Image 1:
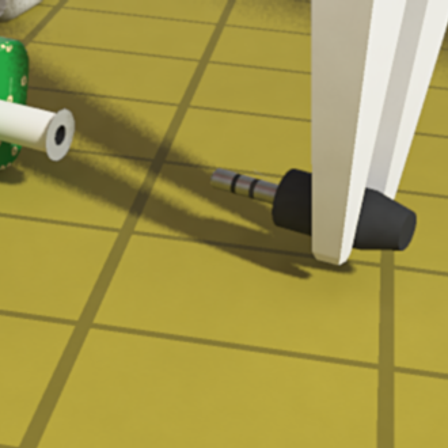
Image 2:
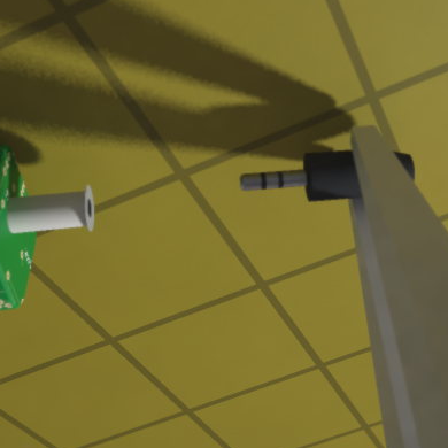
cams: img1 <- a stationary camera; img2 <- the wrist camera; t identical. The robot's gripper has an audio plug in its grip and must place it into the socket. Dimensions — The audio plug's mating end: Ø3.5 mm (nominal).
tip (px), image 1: (214,177)
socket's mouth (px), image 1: (60,135)
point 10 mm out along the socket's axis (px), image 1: (107,146)
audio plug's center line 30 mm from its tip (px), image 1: (373,221)
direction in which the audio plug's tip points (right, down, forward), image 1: [-0.80, -0.31, 0.52]
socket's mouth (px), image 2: (89,208)
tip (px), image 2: (240,182)
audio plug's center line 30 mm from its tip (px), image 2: (382,171)
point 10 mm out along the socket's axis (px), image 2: (139,203)
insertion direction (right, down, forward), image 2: [-0.99, 0.08, -0.09]
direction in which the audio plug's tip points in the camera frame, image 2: [-0.99, 0.07, -0.12]
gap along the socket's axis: 30.6 mm
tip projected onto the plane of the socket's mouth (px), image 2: (88,196)
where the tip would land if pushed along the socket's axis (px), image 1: (64,139)
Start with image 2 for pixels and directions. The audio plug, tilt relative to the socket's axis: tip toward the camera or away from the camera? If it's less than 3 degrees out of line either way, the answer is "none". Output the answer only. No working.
none
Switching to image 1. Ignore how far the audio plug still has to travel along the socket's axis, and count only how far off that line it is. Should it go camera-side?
Yes.
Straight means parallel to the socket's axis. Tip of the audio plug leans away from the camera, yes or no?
Yes
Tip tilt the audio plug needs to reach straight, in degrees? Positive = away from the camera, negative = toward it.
-2°
